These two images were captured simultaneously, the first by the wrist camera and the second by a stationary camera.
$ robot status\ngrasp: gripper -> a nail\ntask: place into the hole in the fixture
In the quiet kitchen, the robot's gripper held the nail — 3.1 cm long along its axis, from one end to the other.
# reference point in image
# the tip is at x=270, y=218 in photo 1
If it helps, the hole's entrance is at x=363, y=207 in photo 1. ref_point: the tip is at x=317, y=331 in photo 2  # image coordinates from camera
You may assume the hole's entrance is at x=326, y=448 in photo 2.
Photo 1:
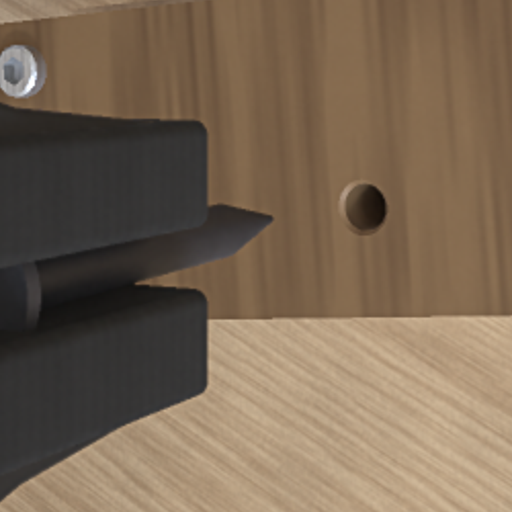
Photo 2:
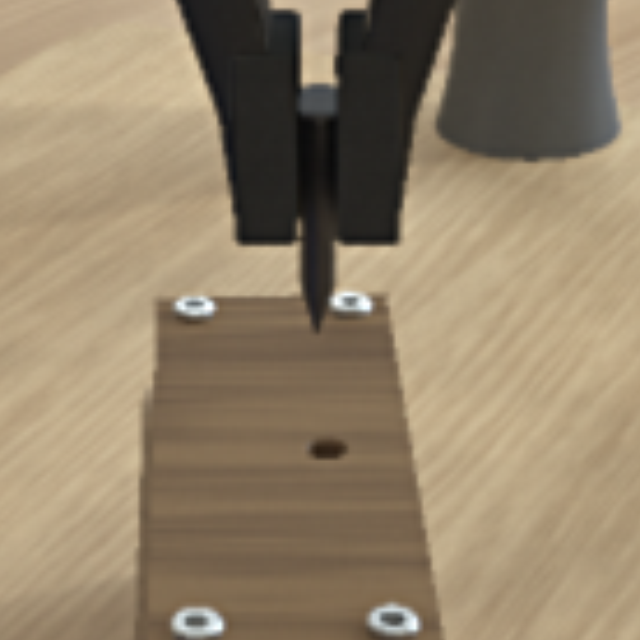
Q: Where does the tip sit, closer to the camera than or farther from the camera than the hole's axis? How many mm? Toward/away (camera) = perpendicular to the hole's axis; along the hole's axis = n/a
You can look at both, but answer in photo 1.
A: closer, 1.0 mm
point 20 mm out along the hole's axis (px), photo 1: x=235, y=237
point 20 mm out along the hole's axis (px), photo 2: x=325, y=308
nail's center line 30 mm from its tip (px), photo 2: x=319, y=108
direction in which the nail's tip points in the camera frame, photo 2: [0.05, 0.90, 0.42]
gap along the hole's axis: 16.3 mm
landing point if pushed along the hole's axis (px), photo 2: x=317, y=445
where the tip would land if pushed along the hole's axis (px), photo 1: x=370, y=197
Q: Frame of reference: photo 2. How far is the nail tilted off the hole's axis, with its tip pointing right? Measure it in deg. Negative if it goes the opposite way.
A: -1
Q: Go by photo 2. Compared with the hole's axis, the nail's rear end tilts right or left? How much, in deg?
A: right, 1°
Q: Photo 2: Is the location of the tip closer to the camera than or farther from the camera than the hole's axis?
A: farther
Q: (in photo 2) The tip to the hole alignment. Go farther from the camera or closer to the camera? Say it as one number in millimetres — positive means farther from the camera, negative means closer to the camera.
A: -0.8
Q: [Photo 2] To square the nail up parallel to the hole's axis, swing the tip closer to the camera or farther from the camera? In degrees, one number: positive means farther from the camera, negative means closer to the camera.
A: 0
